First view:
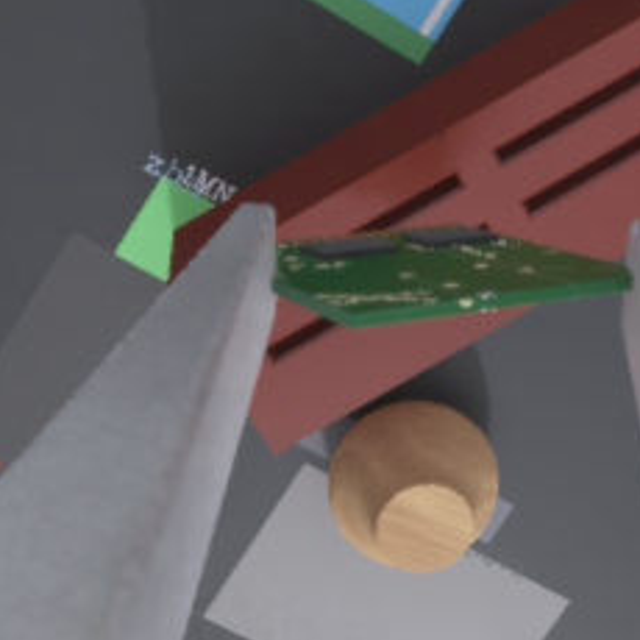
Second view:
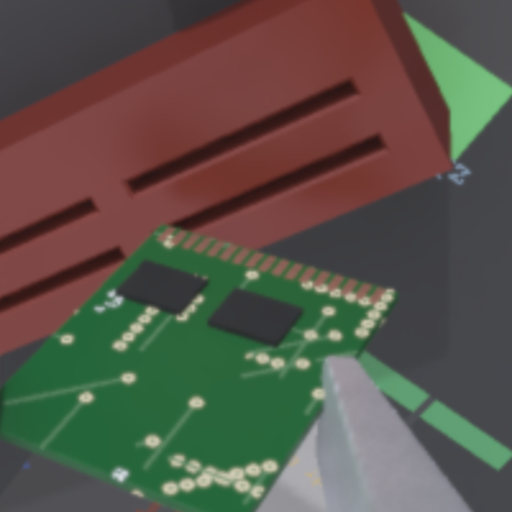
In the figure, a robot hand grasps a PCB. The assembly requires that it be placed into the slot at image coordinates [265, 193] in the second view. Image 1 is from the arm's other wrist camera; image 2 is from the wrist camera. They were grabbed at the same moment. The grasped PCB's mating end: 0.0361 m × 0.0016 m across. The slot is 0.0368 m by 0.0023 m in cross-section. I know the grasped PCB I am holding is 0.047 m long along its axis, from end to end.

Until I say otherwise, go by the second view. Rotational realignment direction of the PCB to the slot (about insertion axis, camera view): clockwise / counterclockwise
counterclockwise
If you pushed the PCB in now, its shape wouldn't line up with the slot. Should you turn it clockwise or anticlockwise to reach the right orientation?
Turn it anticlockwise.
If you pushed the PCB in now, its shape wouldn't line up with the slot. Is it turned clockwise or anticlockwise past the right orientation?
It's turned clockwise past it.
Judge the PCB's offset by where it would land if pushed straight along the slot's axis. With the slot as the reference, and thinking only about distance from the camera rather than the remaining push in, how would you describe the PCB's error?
Further from the camera than the target
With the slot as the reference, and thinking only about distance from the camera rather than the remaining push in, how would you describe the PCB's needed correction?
Closer to the camera
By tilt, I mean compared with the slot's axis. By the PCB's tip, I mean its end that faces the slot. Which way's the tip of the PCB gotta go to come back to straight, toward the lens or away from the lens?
Away
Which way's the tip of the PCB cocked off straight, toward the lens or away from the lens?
Toward
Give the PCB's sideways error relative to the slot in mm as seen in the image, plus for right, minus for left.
+3.9 mm
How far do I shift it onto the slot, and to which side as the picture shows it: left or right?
3.9 mm to the left
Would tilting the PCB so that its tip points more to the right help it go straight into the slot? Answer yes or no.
no
